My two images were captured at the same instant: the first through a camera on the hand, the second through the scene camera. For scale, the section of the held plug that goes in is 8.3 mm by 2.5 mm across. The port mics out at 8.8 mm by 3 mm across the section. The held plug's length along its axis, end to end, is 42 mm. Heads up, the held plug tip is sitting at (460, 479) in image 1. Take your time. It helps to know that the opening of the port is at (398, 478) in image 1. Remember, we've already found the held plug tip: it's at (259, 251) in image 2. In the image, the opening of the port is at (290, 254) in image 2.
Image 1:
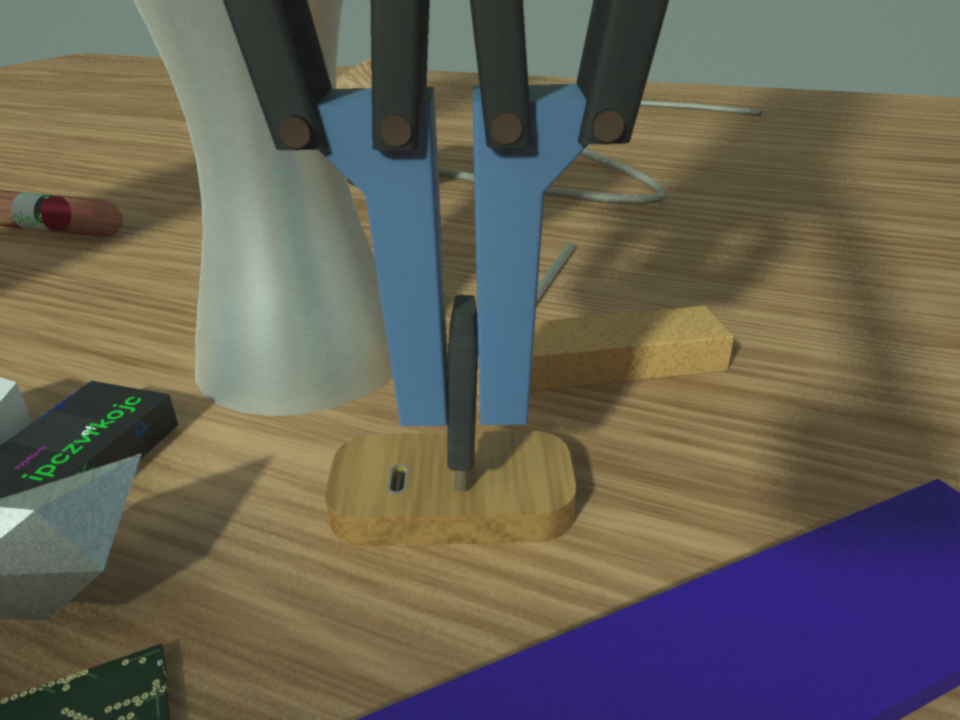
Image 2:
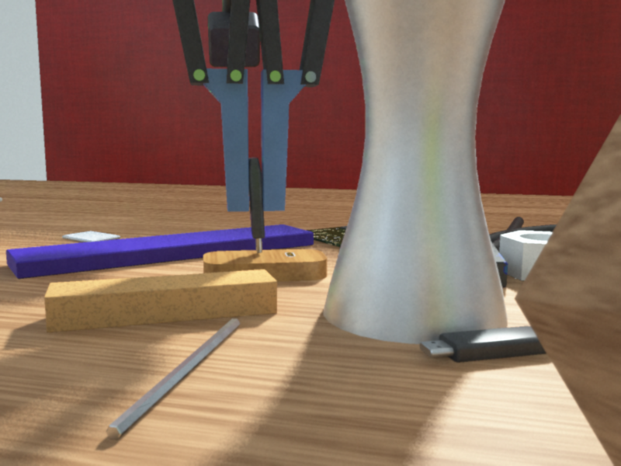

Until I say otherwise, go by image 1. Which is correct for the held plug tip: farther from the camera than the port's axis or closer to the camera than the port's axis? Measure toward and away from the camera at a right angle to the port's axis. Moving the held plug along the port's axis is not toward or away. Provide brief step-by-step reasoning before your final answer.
Image 1: tip at (460, 479), port at (398, 478)
Image 2: tip at (259, 251), port at (290, 254)
Let g be the gap along the axis, d the offset away from image 1's camera, and s the offset to the right in image 1
s ≈ 13.5 mm
In image 1 it looks -1.9 mm out along the axis: 0.76 g + 0.65 d - 0.04 s = -1.9
In image 2 it looks 1.4 mm out along the axis: 0.98 g - 0.2 d - 0.05 s = 1.4
Solving: g = 1.4 mm, d = -3.7 mm
So: Closer

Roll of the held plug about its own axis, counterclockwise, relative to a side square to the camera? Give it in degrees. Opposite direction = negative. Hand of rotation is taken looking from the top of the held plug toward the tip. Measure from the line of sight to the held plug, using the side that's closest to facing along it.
0

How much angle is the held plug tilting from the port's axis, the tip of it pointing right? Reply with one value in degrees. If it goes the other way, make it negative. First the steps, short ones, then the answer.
Tip at (460, 479)
30 mm back along its center line: (463, 360)
If it were straight, that would be at (455, 361)
The difference has a component of 8.2 px right
At about 5.15 px/mm, that's 8.2 / 5.15 = 1.6 mm
Its top leans asin(1.6 / 30) = 3° that way, so its tip points left
So: -3

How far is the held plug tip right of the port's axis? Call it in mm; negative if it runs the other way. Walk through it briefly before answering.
Tip at (460, 479), port at (398, 478)
Gap along the axis ≈ 1.3 mm
Pushed straight in, it lands at (460, 484)
Its miss has a component of 61.8 px right
Scale that way ≈ 4.6 px/mm
Offset = 61.8 / 4.6 = 13.4 mm
So: +13.4
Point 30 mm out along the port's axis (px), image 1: (386, 361)
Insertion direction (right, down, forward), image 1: [0.02, 0.85, 0.52]
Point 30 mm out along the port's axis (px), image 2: (290, 188)
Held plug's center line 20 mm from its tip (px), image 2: (256, 207)
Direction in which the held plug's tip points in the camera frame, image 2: [0.05, 0.98, 0.18]
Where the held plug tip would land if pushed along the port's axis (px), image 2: (259, 254)

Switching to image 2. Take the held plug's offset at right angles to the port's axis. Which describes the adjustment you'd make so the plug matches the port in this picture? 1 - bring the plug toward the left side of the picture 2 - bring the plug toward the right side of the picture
2

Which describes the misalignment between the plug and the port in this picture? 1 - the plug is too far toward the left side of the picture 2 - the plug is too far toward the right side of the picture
1
